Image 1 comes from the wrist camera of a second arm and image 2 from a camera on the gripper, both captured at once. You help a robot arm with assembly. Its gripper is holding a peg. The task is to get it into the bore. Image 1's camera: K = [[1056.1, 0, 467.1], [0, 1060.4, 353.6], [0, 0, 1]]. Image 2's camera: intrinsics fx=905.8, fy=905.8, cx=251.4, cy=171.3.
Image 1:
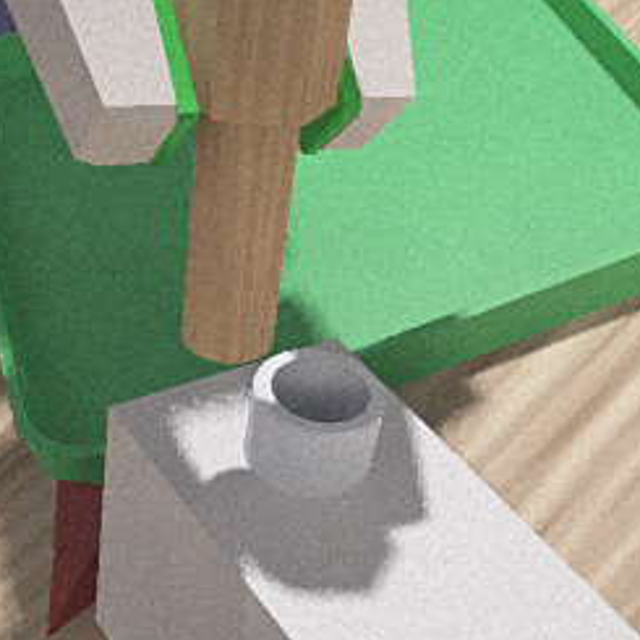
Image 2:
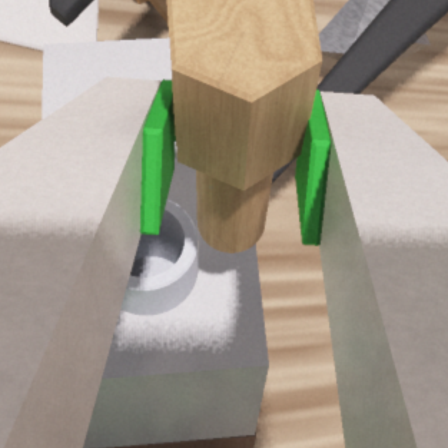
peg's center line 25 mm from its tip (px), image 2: (236, 143)
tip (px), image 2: (231, 221)
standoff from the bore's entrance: 10 mm
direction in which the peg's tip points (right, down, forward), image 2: [-0.04, 0.44, 0.90]
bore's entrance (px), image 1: (320, 389)
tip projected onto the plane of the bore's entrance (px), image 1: (217, 405)

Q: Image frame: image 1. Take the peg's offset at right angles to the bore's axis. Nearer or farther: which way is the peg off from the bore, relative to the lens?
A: Nearer

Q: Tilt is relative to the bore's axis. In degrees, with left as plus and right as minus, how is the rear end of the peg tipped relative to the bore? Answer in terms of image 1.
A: +2.1°

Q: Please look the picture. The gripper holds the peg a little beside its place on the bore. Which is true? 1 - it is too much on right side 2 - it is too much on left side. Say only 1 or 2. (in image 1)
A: 2

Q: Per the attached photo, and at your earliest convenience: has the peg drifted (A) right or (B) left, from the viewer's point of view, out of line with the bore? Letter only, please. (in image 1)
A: B
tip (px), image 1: (227, 337)

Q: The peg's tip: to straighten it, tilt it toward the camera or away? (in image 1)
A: Away, by 3.7°.
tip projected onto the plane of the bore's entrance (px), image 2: (229, 250)
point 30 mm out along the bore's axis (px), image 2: (133, 140)
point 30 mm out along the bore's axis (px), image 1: (365, 183)
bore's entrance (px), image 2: (144, 240)
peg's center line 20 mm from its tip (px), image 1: (243, 178)

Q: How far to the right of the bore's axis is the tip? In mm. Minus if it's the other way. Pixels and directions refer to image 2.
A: 13

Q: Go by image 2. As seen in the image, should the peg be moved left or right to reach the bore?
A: Left
